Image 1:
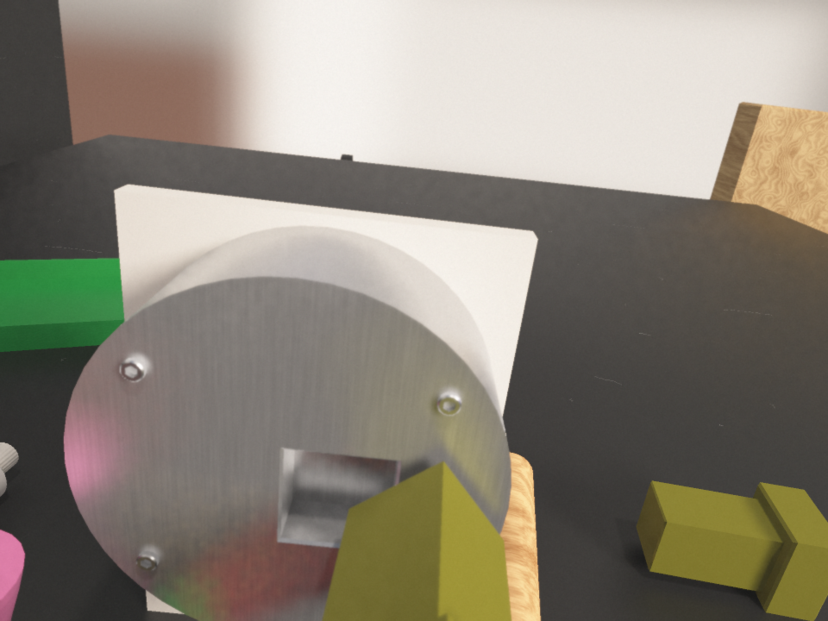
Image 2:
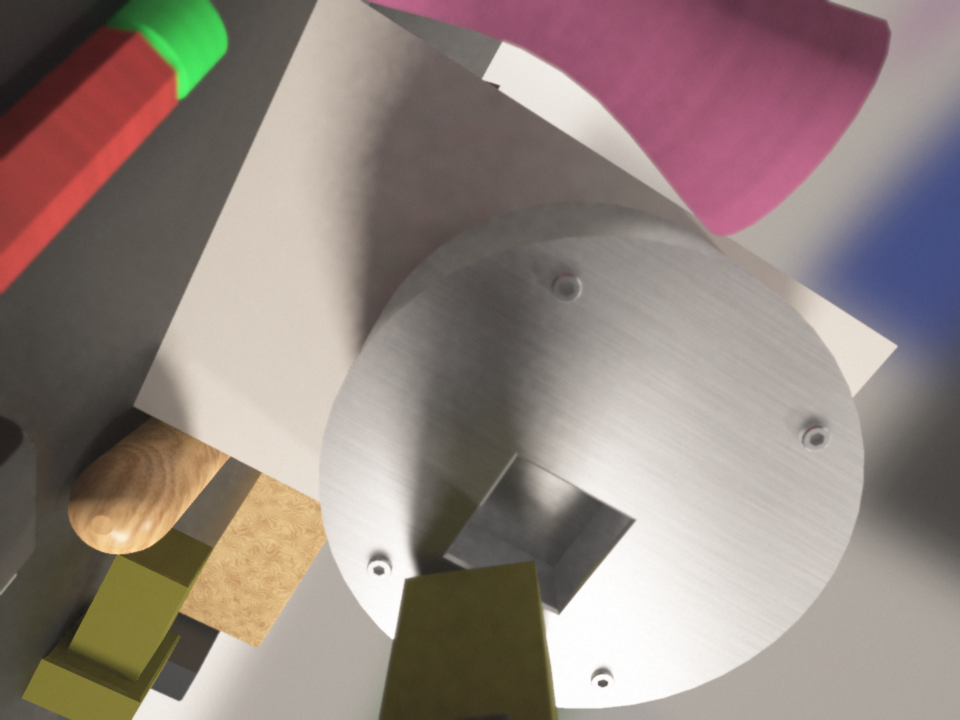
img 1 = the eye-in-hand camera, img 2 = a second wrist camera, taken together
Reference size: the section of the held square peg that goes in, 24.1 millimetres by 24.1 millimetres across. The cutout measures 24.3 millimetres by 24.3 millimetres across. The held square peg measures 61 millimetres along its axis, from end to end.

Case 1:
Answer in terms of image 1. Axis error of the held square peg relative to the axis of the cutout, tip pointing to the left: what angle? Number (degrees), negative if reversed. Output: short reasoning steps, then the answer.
Tip at (426, 522)
20 mm back along its center line: (421, 598)
If it were straight, that would be at (426, 599)
The difference has a component of 5.2 px to the left
At about 5.39 px/mm, that's 5.2 / 5.39 = 1.0 mm
Its rear end leans asin(1.0 / 20) = 3° that way, so its tip points to the right
Answer: -3

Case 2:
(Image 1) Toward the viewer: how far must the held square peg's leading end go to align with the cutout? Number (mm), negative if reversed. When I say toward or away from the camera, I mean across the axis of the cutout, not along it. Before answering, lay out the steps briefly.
Image 1: tip at (426, 522), cutout at (337, 502)
Image 2: tip at (479, 621), cutout at (538, 538)
Let g be the gap along the axis, d the offset away from image 1's camera, and s the offset to the right in image 1
s ≈ 19.8 mm
In image 1 it looks 0.8 mm out along the axis: 0.66 g + 0.75 d - 0.08 s = 0.8
In image 2 it looks 14.4 mm out along the axis: 0.58 g - 0.47 d + 0.67 s = 14.4
Solving: g = 2.6 mm, d = 0.9 mm
Answer: 0.9
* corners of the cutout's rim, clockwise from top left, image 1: (283, 450), (398, 462), (387, 550), (280, 539)
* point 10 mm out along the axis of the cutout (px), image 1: (330, 536)
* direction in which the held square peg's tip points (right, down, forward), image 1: [0.07, -0.38, 0.92]
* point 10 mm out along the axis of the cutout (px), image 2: (541, 573)
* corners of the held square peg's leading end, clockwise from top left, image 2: (408, 578), (531, 561), (548, 662), (431, 677)
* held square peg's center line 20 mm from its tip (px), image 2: (478, 704)
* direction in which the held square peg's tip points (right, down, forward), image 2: [0.01, -0.32, 0.95]
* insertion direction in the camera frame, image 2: [0.03, -0.35, 0.93]
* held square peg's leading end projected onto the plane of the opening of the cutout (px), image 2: (480, 611)
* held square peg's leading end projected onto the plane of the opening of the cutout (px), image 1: (426, 513)
